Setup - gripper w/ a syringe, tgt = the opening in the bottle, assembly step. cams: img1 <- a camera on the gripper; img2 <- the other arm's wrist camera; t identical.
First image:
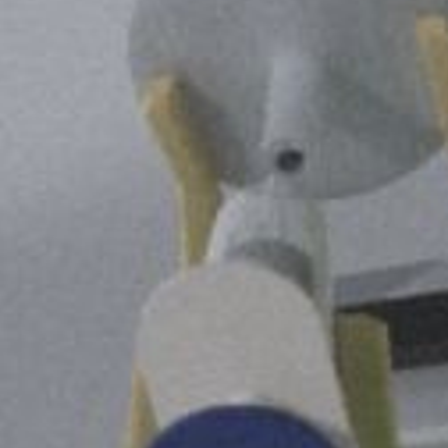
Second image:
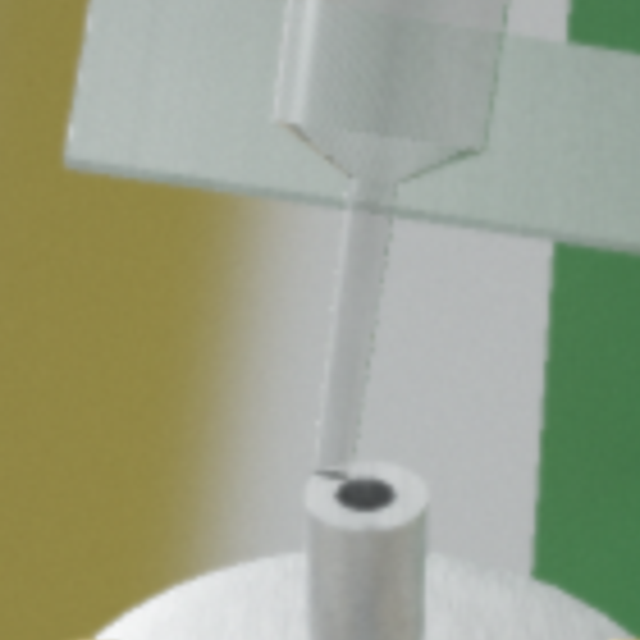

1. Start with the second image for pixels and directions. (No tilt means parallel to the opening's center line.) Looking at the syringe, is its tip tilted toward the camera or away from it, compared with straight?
toward
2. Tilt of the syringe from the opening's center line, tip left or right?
left
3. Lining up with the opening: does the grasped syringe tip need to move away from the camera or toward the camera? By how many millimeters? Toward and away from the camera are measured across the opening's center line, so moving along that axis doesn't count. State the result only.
away, 1 mm
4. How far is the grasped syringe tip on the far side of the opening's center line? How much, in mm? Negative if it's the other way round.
-1
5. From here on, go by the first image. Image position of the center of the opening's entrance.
x=291, y=162
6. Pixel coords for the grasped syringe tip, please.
x=277, y=183
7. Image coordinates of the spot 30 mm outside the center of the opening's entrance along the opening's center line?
x=277, y=308
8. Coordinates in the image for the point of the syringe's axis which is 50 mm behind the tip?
x=262, y=322
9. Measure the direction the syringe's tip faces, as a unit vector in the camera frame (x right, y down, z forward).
[0.06, -0.32, 0.94]
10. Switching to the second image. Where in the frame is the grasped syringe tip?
x=332, y=475
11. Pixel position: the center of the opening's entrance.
x=365, y=494
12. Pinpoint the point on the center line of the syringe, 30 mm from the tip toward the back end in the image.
x=392, y=43
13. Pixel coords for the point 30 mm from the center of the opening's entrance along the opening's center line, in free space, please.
x=365, y=95
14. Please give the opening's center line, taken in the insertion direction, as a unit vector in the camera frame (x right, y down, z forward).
[0.00, 0.83, 0.56]
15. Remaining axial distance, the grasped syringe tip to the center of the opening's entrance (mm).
3 mm
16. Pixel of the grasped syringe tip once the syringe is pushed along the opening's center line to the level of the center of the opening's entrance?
x=332, y=505
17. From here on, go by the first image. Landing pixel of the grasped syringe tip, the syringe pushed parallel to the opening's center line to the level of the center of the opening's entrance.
x=278, y=172
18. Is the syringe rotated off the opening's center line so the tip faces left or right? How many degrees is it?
0°
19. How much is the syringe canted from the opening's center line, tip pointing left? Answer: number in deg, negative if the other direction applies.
0
